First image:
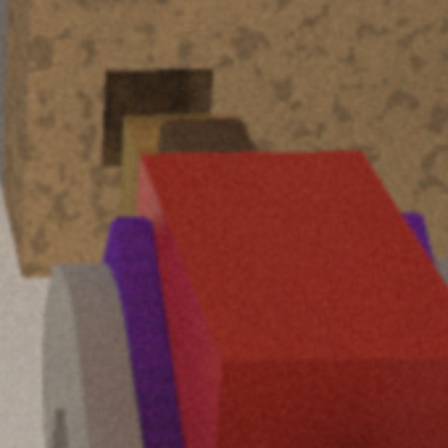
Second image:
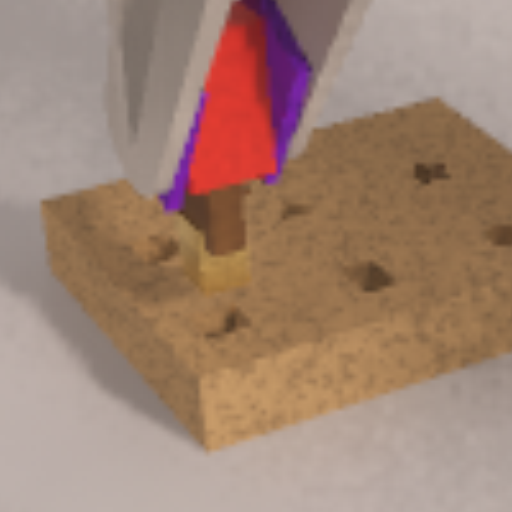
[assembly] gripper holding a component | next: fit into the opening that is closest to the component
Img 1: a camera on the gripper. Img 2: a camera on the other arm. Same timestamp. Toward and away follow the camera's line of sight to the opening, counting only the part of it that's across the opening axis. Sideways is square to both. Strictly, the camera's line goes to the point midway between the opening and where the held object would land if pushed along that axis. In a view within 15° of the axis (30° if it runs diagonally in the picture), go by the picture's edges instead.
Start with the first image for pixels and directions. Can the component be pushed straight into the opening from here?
Yes. It's lined up and straight, so guide it straight in.

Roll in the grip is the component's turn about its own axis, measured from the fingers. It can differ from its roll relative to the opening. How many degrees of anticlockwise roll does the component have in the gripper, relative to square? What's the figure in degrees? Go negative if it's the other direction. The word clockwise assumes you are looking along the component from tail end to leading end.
0
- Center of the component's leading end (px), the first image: (175, 162)
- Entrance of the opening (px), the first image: (156, 118)
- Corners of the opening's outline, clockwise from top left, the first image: (105, 70), (214, 68), (207, 166), (100, 167)
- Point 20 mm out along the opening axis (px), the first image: (217, 260)
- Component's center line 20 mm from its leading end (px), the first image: (241, 317)
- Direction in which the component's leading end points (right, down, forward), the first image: [0.00, -0.36, 0.93]
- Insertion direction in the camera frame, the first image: [0.00, -0.37, 0.93]
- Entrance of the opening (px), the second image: (220, 320)
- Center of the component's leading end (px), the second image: (216, 279)
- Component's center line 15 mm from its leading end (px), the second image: (206, 183)
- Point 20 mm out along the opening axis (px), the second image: (207, 195)
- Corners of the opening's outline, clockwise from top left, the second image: (186, 316), (233, 302), (255, 324), (207, 339)
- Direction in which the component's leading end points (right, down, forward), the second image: [0.00, 0.83, 0.55]
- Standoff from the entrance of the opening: 6.7 mm
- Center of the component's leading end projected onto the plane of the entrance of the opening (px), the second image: (220, 320)
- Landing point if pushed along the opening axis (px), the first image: (156, 119)
